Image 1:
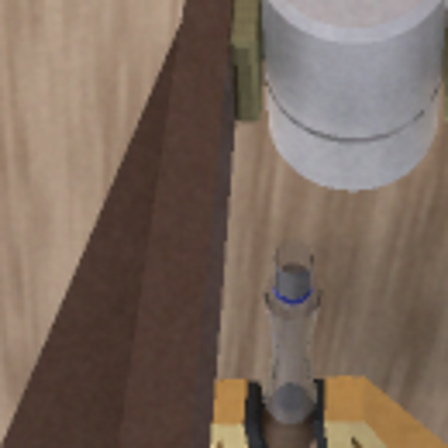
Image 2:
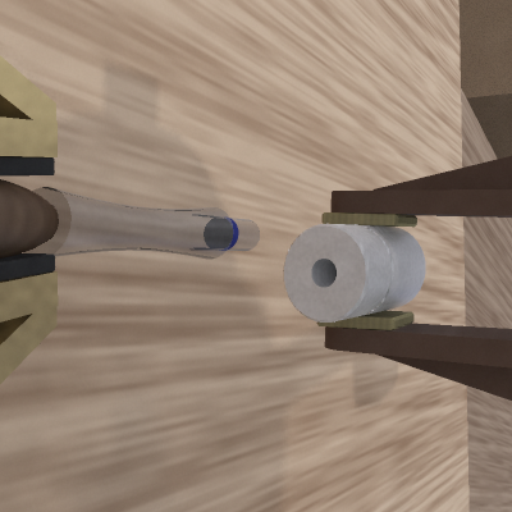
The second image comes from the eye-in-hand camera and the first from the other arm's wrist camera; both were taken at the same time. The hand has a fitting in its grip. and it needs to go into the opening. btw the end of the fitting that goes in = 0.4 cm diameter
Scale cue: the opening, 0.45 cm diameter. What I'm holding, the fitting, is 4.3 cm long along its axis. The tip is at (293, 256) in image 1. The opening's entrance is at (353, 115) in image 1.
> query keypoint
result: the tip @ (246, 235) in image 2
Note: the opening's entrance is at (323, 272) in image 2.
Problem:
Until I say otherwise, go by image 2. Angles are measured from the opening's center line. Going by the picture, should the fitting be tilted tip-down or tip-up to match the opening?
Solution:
tip-up
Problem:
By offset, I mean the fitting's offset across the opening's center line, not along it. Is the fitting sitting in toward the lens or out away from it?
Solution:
in
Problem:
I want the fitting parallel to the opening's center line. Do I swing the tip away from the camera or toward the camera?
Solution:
toward
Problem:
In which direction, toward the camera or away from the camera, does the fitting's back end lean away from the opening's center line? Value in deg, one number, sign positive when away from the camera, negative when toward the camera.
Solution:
-4.1
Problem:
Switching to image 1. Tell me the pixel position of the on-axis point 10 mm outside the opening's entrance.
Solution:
(352, 170)
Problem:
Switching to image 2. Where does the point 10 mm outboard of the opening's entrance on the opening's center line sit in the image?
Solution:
(287, 276)
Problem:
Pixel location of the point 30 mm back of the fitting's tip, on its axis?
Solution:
(45, 222)
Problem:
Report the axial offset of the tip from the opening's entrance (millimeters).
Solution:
23.0 mm
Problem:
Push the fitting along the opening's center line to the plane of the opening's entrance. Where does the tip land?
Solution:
(338, 236)
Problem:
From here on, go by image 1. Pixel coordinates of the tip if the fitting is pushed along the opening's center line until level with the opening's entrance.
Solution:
(288, 137)
